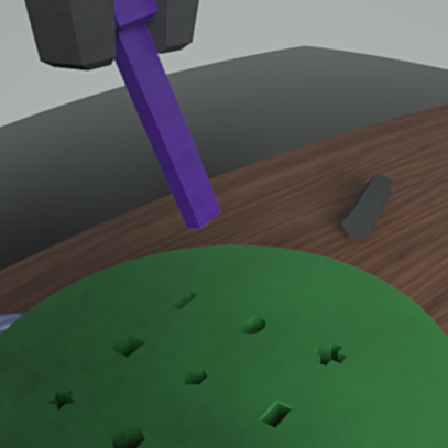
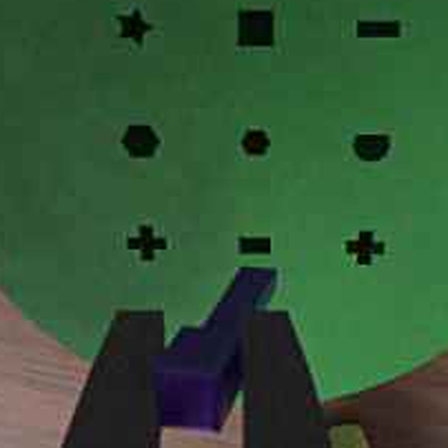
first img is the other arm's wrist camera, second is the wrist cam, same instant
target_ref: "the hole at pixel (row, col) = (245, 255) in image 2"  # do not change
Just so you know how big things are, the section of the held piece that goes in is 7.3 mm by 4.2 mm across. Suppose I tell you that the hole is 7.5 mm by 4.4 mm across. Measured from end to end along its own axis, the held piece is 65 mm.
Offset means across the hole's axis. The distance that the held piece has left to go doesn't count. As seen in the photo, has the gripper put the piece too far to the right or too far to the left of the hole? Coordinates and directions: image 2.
It has put it too far to the right.
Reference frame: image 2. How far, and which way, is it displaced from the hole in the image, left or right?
1 mm right
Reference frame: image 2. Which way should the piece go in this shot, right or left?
It should go left.
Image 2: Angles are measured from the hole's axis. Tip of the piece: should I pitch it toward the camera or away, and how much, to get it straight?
Toward, 11.5°
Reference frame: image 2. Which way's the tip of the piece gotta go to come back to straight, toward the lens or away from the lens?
Toward
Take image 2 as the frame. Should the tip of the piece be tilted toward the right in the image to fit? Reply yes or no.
no
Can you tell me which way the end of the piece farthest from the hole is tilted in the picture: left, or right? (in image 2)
Left
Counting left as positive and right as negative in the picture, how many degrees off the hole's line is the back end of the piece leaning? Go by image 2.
8.2°
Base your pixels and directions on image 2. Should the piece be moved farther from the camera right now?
Yes
